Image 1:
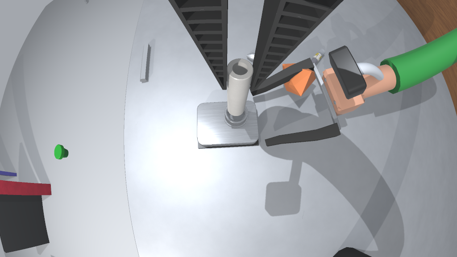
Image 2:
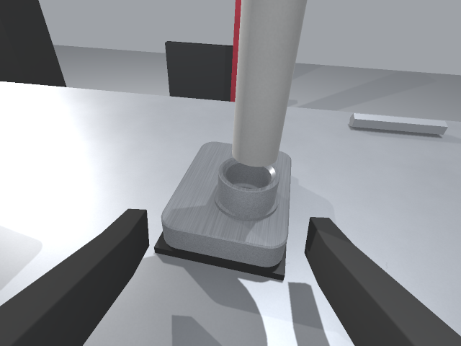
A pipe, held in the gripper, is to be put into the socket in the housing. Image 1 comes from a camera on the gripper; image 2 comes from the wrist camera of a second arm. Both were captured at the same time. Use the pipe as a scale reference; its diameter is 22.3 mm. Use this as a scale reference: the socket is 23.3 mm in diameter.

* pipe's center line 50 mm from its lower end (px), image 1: (237, 90)
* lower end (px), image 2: (254, 153)
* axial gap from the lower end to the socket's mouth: 10.6 mm
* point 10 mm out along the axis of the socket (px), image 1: (236, 109)
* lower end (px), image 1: (235, 107)
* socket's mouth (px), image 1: (236, 111)
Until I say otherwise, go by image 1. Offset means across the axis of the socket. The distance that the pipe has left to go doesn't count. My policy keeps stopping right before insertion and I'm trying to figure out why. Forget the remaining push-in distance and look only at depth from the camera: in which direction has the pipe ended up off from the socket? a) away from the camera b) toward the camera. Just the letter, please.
a
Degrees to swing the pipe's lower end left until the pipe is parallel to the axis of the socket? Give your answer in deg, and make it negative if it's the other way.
0
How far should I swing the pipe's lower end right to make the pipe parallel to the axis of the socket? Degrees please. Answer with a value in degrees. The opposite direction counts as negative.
0
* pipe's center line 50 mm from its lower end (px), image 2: (269, 39)
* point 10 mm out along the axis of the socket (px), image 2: (250, 155)
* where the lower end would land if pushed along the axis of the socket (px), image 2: (252, 171)
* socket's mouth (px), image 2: (249, 171)
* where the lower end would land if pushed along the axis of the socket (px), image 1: (235, 110)
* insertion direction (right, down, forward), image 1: [0.00, 0.24, 0.97]
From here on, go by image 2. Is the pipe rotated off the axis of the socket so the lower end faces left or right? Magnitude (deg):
0 degrees
